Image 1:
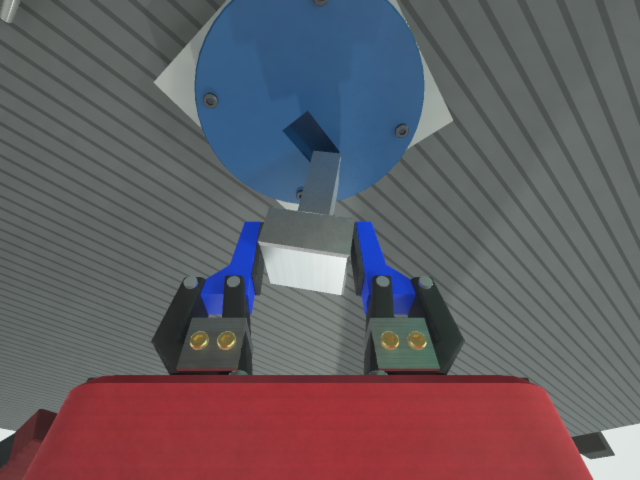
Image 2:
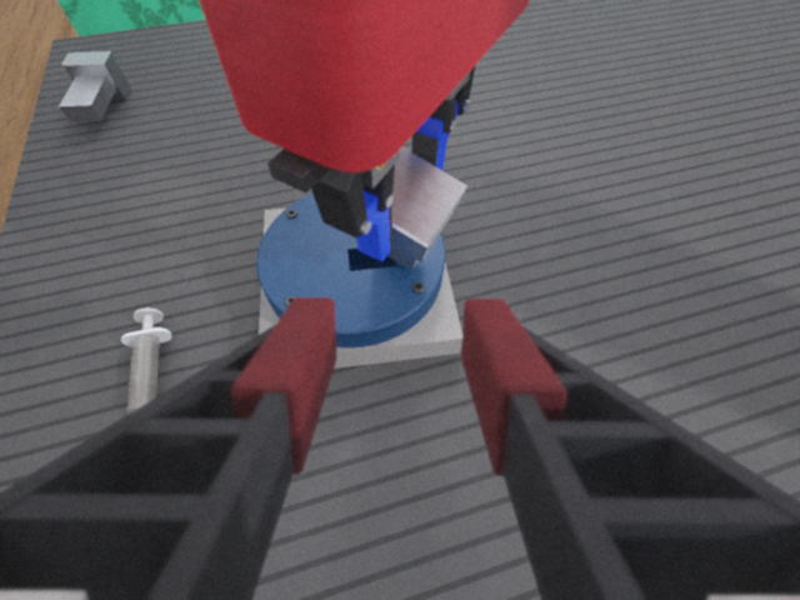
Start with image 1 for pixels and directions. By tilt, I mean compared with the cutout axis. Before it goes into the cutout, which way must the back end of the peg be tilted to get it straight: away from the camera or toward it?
The back end must be tilted 13° toward the camera.
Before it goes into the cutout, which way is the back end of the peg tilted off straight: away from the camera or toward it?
The back end is tilted 13° away from the camera.
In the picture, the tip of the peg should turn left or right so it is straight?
left
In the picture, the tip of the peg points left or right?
right
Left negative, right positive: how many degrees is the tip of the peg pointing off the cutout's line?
12°
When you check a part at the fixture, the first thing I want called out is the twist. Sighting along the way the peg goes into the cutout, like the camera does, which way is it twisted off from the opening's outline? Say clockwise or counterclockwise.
clockwise
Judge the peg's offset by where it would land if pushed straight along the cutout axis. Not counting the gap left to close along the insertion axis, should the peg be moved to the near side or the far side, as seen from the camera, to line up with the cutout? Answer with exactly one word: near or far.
near
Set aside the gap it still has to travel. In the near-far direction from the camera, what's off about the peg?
It's too far from the camera.
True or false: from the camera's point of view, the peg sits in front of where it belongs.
False
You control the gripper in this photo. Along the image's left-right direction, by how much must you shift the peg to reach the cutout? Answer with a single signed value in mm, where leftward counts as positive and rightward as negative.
+6.9 mm
